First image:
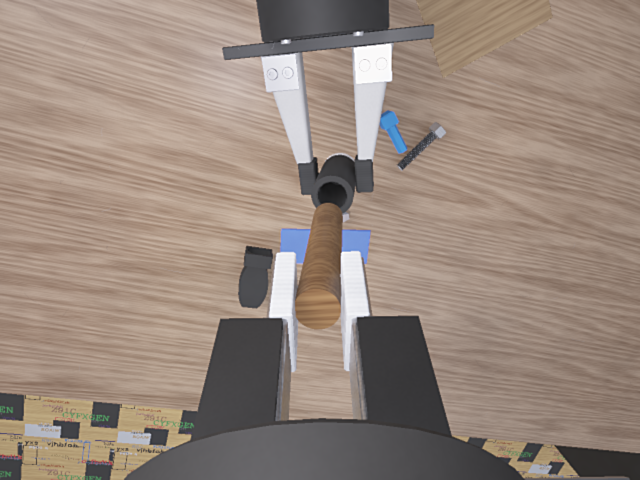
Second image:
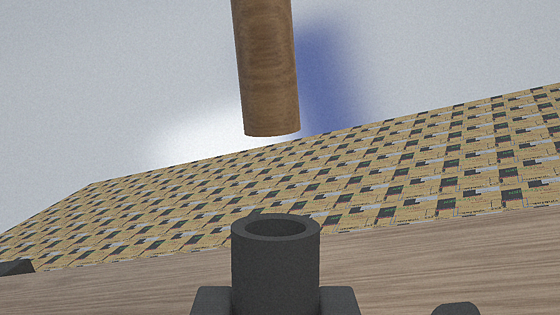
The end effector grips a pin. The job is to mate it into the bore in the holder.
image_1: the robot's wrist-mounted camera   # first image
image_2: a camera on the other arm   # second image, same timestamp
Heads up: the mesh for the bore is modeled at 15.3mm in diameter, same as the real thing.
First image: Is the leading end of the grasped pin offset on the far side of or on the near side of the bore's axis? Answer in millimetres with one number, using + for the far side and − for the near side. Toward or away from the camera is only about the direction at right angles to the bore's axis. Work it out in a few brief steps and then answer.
The first image: tip at (328, 217), bore at (332, 196)
The second image: tip at (272, 130), bore at (275, 225)
Let g be the gap along the axis, d the offset away from the first image's camera, and s the offset to the right in the first image
s ≈ 1.2 mm
In the first image it looks 9.8 mm out along the axis: 0.37 g + 0.93 d - 0.01 s = 9.8
In the second image it looks 22.8 mm out along the axis: 0.95 g + 0.29 d + 0.11 s = 22.8
Solving: g = 23.5 mm, d = 1.2 mm
=> 1.2

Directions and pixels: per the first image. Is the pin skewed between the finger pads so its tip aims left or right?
Right

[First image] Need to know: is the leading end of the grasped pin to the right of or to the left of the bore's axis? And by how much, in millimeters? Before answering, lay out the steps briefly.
Tip at (328, 217), bore at (332, 196)
Gap along the axis ≈ 23.5 mm
Pushed straight in, it lands at (333, 198)
Its miss has a component of 2.3 px right
Scale that way ≈ 1.93 px/mm
Offset = 2.3 / 1.93 = 1.2 mm
=> Right, 1.2 mm

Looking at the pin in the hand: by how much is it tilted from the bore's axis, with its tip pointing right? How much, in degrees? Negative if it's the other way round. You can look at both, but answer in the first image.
-3

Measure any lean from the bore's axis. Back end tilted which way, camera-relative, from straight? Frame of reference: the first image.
Toward the camera.

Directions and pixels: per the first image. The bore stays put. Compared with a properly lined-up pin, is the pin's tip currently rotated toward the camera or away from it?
The tip is rotated 5° away from the camera.
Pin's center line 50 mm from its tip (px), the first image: (322, 264)
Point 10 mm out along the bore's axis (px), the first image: (329, 203)
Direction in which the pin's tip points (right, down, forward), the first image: [0.06, -0.39, 0.92]
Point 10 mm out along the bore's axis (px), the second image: (275, 186)
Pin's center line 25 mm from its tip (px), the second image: (262, 24)
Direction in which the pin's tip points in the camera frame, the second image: [0.09, 0.97, 0.24]
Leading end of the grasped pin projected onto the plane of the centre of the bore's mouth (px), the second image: (272, 223)

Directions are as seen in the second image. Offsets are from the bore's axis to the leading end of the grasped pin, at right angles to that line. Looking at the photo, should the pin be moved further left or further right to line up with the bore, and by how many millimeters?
Further right, 0.7 mm

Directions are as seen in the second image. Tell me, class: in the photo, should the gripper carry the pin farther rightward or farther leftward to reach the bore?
It should carry it farther rightward.

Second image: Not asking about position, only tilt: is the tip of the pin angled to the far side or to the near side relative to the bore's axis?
Far side

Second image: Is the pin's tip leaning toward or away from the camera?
It's leaning away from the camera.
